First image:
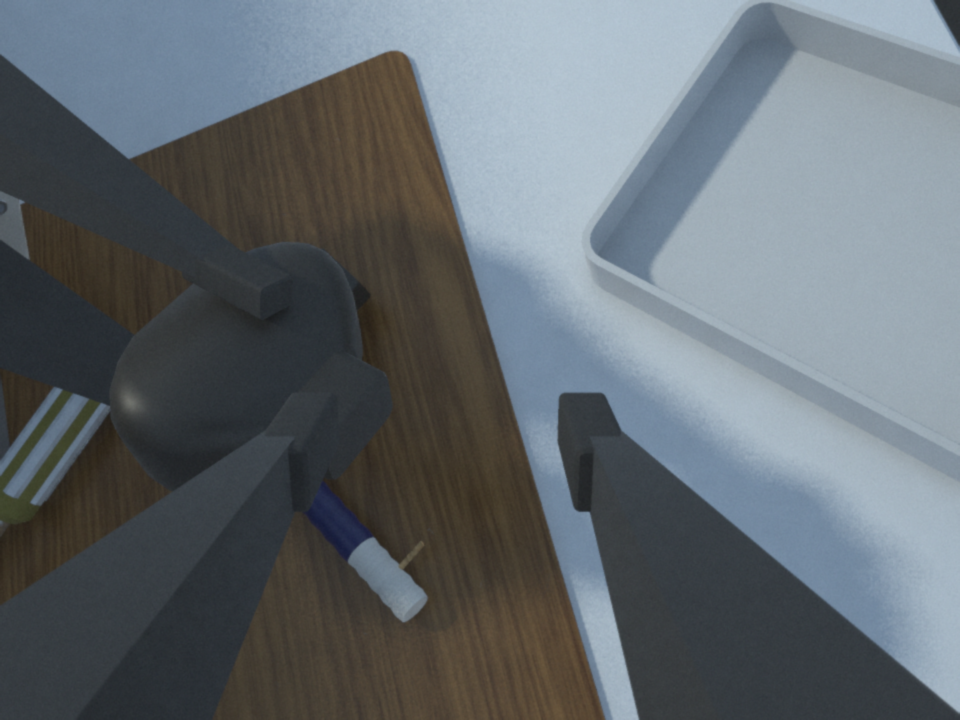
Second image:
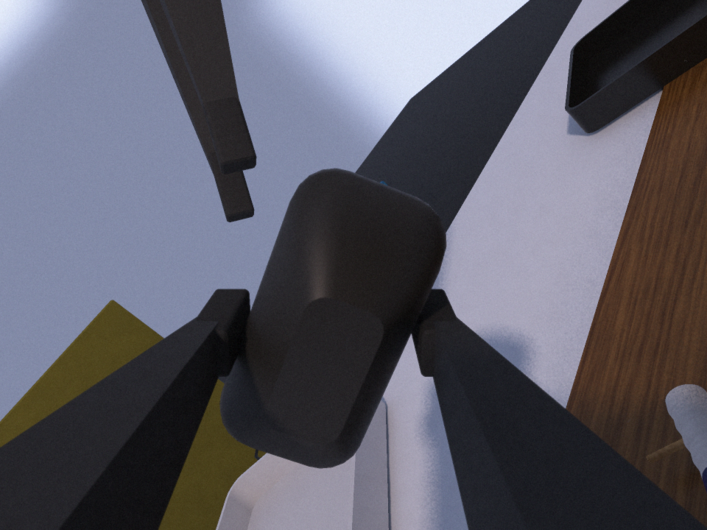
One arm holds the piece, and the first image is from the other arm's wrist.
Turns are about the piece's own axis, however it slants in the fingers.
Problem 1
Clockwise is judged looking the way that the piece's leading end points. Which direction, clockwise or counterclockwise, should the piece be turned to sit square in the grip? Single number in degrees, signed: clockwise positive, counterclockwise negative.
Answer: -21

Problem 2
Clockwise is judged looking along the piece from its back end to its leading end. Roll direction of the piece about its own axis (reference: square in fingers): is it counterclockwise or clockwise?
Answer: clockwise

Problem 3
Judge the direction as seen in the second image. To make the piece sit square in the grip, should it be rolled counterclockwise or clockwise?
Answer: counterclockwise
